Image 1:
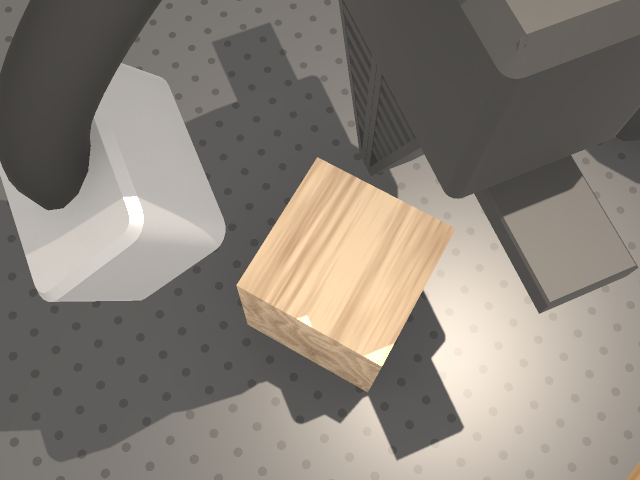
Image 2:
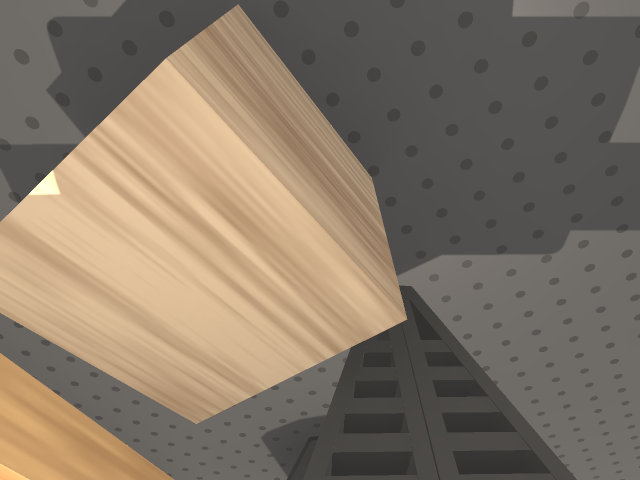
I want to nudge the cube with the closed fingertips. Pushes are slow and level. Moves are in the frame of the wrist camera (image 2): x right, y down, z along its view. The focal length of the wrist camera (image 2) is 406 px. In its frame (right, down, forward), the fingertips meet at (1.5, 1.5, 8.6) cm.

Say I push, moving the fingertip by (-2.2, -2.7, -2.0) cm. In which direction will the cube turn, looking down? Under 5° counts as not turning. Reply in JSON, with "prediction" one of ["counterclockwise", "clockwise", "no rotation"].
{"prediction": "counterclockwise"}

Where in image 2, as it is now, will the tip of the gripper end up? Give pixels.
(276, 163)
